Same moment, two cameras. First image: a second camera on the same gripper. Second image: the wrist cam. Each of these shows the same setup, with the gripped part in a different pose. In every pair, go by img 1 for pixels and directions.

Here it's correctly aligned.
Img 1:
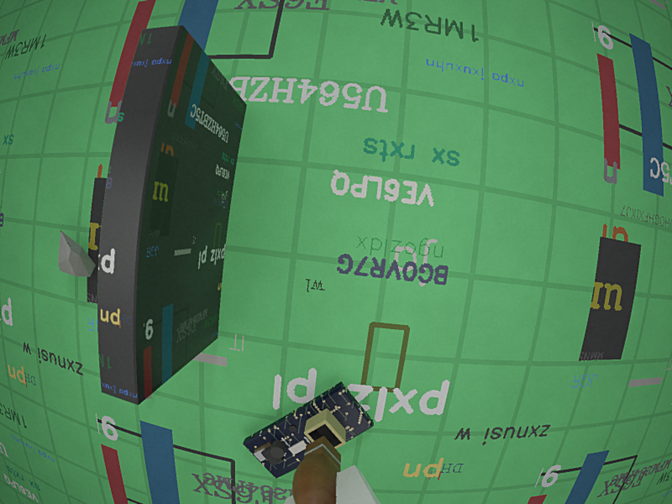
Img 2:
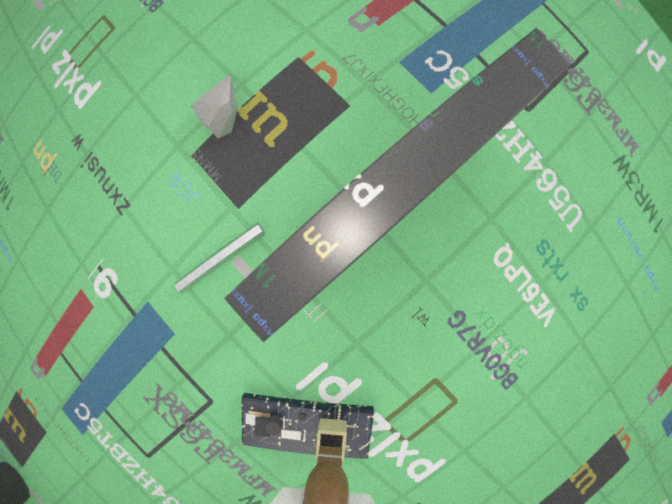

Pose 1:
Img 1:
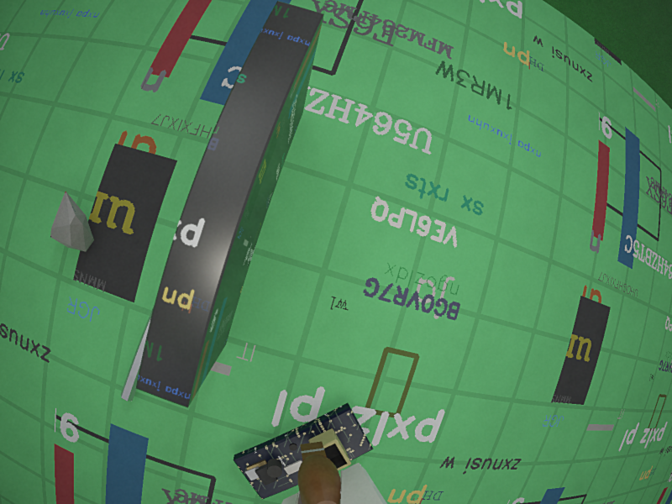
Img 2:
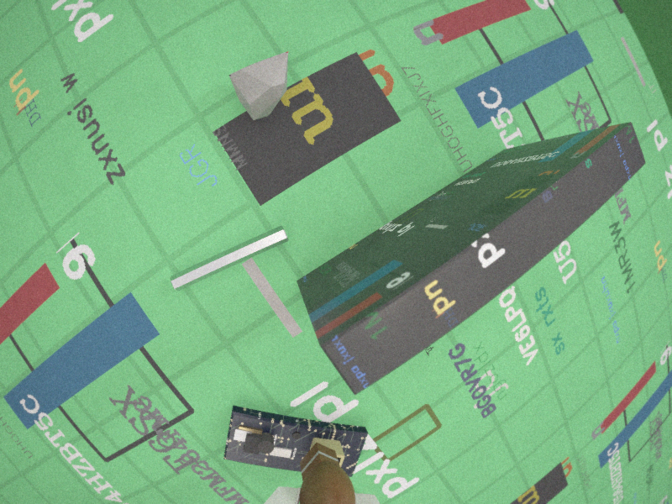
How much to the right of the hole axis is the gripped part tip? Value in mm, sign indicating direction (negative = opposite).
-8
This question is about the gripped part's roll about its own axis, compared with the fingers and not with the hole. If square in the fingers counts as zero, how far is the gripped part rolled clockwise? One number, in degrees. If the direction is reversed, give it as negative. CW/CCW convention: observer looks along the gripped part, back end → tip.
31
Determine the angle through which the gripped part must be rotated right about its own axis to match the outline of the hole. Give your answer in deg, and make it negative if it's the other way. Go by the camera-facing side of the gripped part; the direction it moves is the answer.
-20
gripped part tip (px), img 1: [312, 454]
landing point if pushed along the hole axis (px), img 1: [312, 452]

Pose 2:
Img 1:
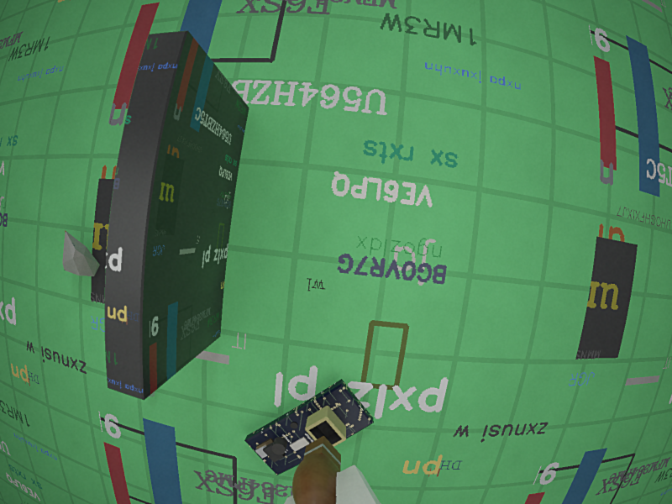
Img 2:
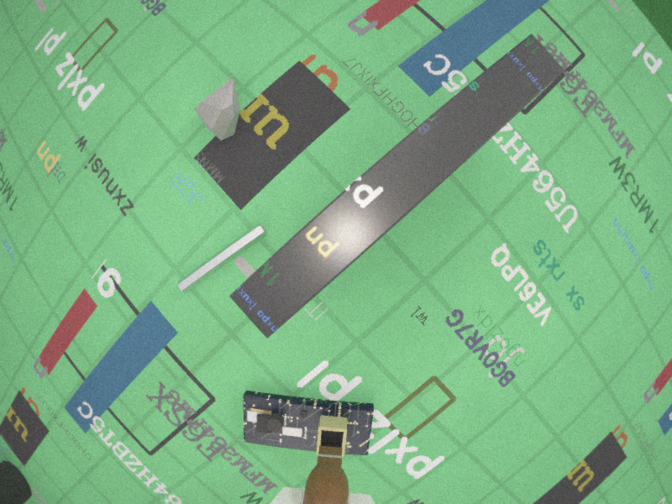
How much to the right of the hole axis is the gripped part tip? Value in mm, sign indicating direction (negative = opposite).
0
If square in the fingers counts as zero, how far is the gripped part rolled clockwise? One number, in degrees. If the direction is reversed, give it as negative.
0
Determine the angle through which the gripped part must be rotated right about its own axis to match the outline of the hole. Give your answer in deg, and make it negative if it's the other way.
0
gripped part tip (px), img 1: [323, 449]
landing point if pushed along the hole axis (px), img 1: [325, 434]

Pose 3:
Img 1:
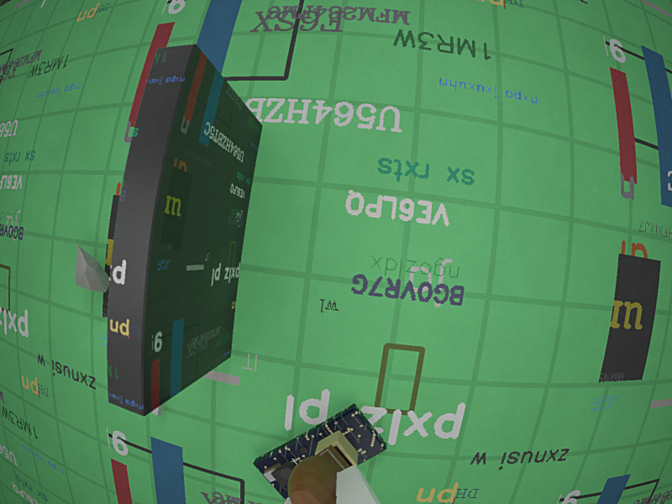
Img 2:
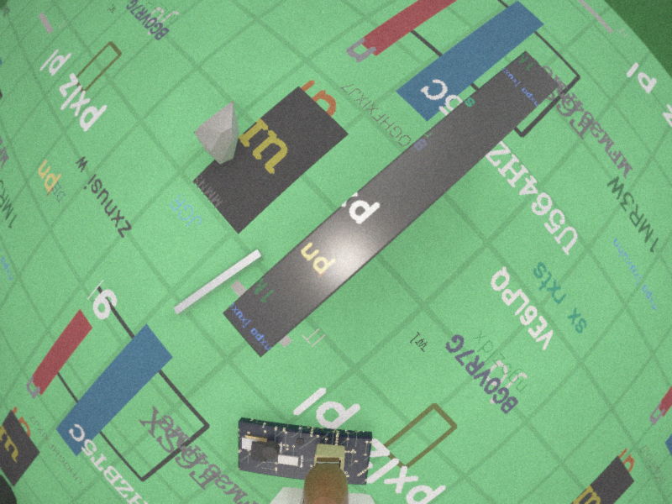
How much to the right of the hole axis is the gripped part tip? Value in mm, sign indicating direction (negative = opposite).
-2
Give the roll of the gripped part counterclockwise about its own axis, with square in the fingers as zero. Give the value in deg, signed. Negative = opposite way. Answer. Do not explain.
5
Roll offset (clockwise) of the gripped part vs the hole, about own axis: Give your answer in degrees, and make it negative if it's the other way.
-5
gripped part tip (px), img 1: [332, 459]
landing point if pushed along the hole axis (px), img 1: [332, 457]
